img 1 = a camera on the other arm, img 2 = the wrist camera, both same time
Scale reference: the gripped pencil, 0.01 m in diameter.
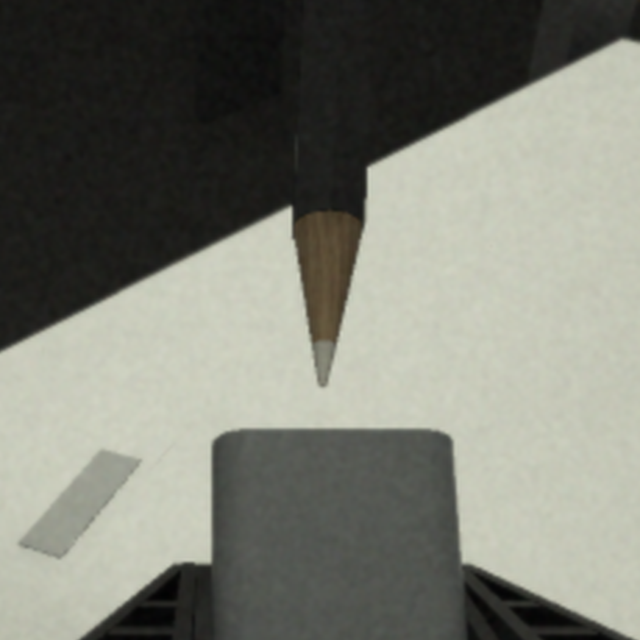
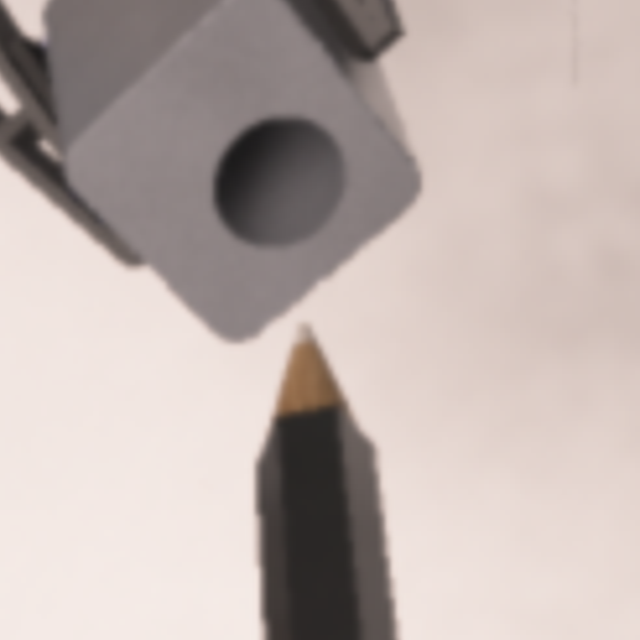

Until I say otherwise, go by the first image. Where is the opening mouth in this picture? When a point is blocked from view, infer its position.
(302, 489)

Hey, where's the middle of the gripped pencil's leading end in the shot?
(322, 386)

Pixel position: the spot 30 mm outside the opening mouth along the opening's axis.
(296, 257)

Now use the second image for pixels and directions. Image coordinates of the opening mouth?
(279, 183)

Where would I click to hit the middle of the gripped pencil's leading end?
(303, 326)

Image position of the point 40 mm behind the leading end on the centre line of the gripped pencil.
(326, 602)

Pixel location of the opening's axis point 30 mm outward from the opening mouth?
(331, 373)

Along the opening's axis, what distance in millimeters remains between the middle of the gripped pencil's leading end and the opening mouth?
15.0 mm

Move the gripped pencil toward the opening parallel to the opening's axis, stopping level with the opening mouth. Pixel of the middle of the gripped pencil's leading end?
(279, 236)

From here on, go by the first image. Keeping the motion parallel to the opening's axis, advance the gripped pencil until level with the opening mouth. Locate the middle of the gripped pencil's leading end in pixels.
(326, 502)

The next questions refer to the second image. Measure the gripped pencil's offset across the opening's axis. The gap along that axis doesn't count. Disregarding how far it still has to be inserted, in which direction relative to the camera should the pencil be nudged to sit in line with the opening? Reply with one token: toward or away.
toward

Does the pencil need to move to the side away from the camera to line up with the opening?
No

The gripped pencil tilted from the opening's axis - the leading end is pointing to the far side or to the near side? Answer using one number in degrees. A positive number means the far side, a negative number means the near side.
4

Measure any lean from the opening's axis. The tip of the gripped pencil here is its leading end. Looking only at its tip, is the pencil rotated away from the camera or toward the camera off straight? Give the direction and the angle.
Away from the camera, 4°

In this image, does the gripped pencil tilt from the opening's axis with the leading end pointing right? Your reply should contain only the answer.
yes
